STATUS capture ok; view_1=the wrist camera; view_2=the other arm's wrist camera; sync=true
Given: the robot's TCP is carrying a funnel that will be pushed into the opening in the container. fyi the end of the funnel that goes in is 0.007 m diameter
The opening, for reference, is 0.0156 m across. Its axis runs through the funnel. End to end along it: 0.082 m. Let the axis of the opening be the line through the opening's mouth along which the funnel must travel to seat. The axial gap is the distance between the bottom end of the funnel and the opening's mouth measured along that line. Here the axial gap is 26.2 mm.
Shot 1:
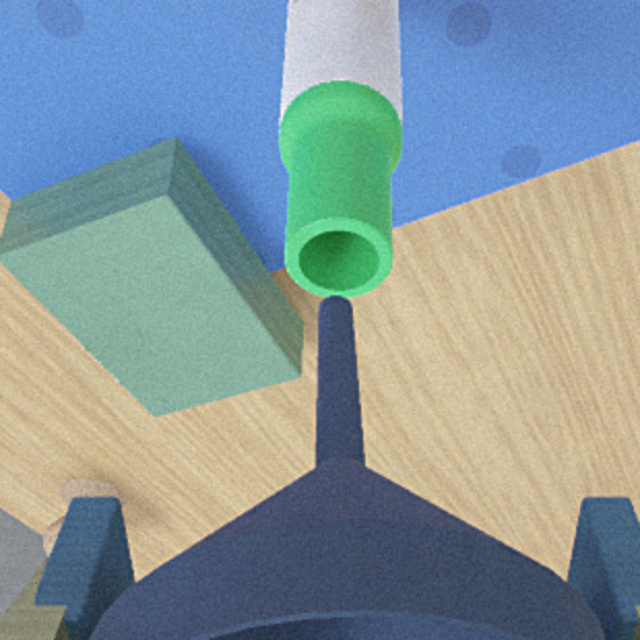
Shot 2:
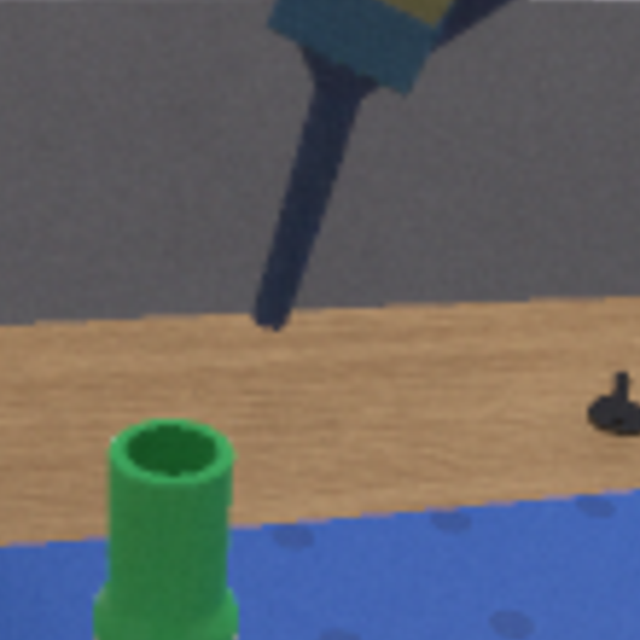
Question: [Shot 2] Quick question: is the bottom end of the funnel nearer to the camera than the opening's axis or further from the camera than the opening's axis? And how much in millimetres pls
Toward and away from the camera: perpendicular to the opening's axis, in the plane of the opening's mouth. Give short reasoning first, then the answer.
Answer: Shot 2: leading end at x=269, y=319, opening at x=171, y=449
Shot 1: leading end at x=335, y=309, opening at x=338, y=261
Let g be the gap along the axis, d the offset away from shot 2's camera, and s the offset to the right in shot 2
s ≈ 14.4 mm
In shot 2 it looks 20.3 mm out along the axis: 0.85 g + 0.53 d - 0.02 s = 20.3
In shot 1 it looks -0.4 mm across the axis (right is positive): -0.97 d - 0.23 s = -0.4
Solving: g = 26.1 mm, d = -3.0 mm
So: nearer, 3.0 mm
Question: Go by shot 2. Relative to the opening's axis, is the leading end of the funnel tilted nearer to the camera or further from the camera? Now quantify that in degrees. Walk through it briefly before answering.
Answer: If it were straight, the funnel would be seen about 64° from end-on
It's seen about 60° from end-on
Its back end leans 64 - 60 = 4° nearer to the camera, so its leading end points further from the camera
So: further, 4°
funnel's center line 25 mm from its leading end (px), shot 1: x=338, y=409
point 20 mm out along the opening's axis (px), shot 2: x=175, y=342
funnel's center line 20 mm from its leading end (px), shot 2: x=304, y=206
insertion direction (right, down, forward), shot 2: [-0.01, 0.86, 0.51]
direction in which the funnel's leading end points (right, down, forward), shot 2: [-0.20, 0.79, 0.58]
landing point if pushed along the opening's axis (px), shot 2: x=258, y=464
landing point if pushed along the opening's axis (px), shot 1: x=337, y=200
